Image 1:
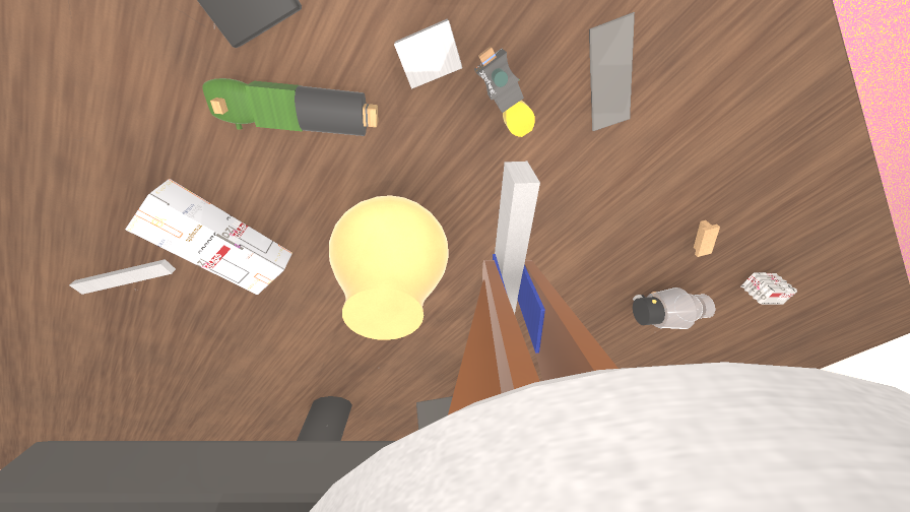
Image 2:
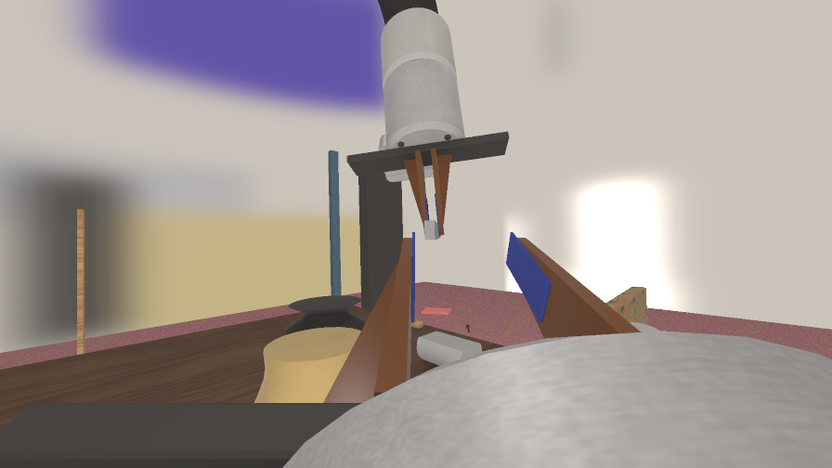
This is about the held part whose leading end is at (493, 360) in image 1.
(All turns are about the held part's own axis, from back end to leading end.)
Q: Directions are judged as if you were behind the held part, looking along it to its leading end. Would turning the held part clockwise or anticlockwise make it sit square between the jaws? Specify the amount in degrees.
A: 5° clockwise
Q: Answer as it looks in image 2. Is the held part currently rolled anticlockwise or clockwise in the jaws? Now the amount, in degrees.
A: 5° clockwise
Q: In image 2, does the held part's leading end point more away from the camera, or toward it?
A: toward
